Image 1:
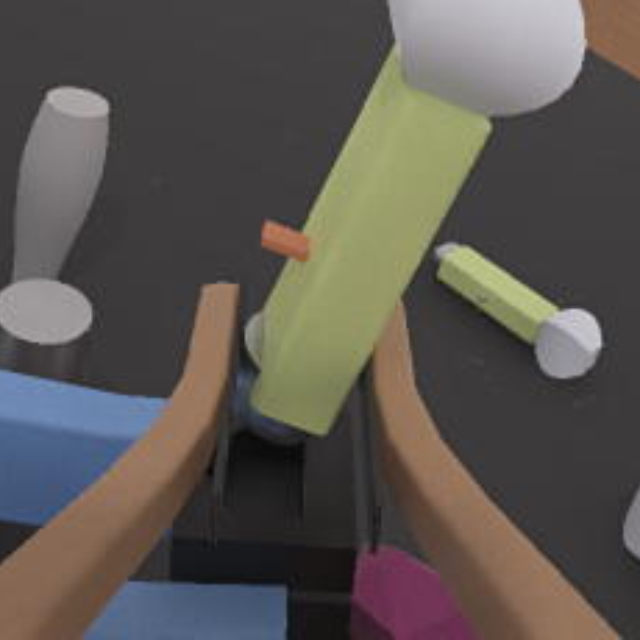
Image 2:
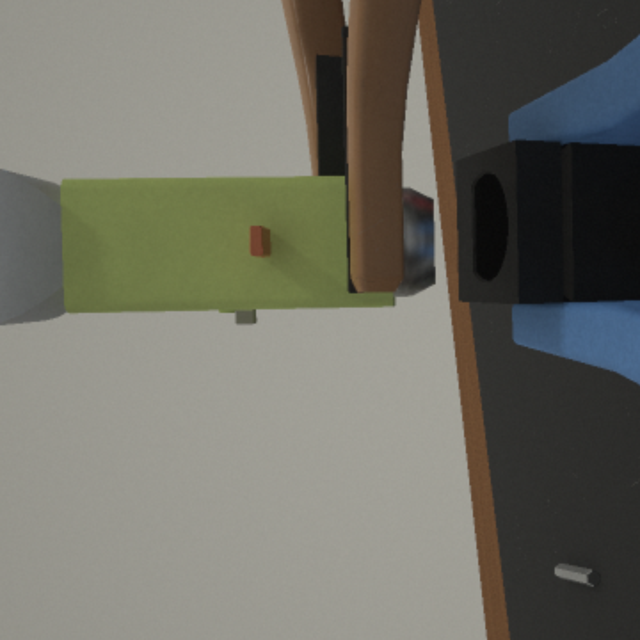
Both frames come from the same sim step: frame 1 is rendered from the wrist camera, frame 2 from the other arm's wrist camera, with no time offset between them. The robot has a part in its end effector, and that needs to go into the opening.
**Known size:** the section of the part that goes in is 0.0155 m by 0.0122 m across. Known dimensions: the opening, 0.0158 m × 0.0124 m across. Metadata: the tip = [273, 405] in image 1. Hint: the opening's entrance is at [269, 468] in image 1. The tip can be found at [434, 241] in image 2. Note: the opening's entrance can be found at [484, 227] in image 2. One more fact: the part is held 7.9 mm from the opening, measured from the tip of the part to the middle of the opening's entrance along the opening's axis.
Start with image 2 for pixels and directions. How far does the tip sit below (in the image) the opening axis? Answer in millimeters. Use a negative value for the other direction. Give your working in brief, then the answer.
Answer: Tip at [434, 241], opening at [484, 227]
Gap along the axis ≈ 7.9 mm
Pushed straight in, it lands at [485, 241]
Its miss has a component of 14.5 px toward the bottom of the picture
Scale that way ≈ 6.83 px/mm
Offset = 14.5 / 6.83 = 2.1 mm
=> +2.1
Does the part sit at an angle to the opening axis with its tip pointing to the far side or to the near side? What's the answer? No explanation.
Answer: near side
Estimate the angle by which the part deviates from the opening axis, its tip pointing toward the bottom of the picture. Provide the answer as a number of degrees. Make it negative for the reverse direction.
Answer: -1
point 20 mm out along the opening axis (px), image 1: [278, 338]
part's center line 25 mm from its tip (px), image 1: [352, 252]
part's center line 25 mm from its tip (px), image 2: [257, 244]
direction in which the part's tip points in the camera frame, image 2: [1.00, -0.02, 0.07]
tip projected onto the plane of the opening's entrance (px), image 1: [270, 455]
